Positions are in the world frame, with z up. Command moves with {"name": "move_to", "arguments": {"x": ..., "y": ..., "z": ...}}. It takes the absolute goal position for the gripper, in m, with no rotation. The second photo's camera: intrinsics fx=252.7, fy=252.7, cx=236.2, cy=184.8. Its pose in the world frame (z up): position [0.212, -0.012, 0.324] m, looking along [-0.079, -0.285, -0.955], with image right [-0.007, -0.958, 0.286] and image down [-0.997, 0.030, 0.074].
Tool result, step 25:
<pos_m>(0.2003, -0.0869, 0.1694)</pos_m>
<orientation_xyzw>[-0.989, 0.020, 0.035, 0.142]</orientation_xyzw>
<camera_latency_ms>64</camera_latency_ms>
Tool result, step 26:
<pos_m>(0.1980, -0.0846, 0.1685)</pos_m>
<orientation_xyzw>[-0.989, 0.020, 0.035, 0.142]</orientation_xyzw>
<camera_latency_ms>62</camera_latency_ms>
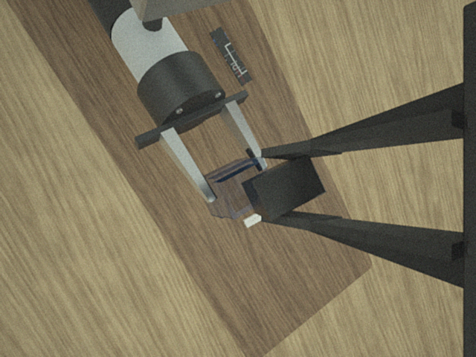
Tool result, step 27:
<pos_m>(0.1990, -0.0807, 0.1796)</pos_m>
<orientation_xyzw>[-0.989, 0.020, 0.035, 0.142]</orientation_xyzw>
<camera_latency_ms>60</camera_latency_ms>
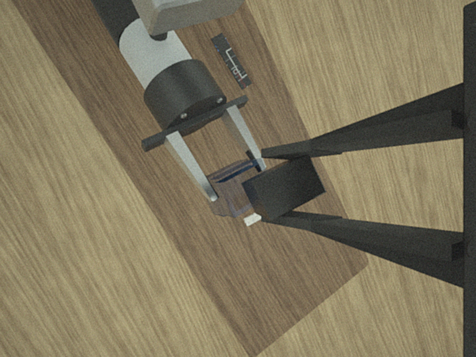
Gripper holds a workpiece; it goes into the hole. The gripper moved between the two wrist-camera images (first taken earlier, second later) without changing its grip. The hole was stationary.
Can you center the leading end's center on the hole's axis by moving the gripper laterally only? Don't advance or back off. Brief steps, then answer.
Now at (0.1990, -0.0807, 0.1796)
Move by (0.0001, 0.0001, 0.0000)
x: 0.1990 + 0.0001 = 0.1991
y: -0.0807 + 0.0001 = -0.0806
z: 0.1796 + 0.0000 = 0.1796
Answer: {"name": "move_to", "arguments": {"x": 0.1991, "y": -0.0806, "z": 0.1796}}
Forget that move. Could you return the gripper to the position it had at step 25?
{"name": "move_to", "arguments": {"x": 0.2003, "y": -0.0869, "z": 0.1694}}
